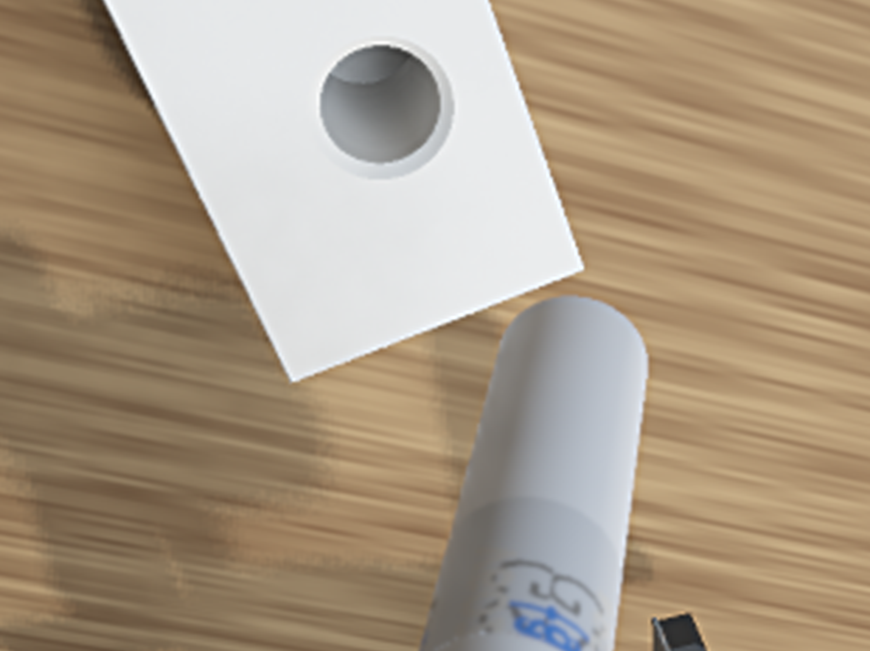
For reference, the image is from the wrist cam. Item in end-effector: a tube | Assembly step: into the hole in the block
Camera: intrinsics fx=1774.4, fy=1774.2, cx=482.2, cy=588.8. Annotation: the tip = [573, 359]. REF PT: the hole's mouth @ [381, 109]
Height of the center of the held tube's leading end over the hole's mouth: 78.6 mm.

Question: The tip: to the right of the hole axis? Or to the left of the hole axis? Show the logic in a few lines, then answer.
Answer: Tip at [573, 359], hole at [381, 109]
Gap along the axis ≈ 78.6 mm
Pushed straight in, it lands at [490, 134]
Its miss has a component of 97.5 px right
Scale that way ≈ 6.22 px/mm
Offset = 97.5 / 6.22 = 15.7 mm
Answer: right
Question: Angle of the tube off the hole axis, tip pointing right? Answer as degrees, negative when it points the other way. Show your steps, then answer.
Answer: Tip at [573, 359]
50 mm back along its center line: [527, 597]
If it were straight, that would be at [655, 583]
The difference has a component of 127.0 px left
At about 9.64 px/mm, that's 127.0 / 9.64 = 13.2 mm
Its tail end leans asin(13.2 / 50) = 15° that way, so its tip points right
Answer: 15
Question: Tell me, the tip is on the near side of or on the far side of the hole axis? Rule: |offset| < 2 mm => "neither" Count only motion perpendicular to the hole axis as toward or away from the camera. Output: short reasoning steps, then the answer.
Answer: Tip at [573, 359], hole at [381, 109]
Gap along the axis ≈ 78.6 mm
Pushed straight in, it lands at [490, 134]
Its miss has a component of 56.7 px to the far side
Scale that way ≈ 5.98 px/mm
Offset = 56.7 / 5.98 = 9.5 mm
Answer: far side
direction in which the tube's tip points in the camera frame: [0.14, -0.60, 0.79]
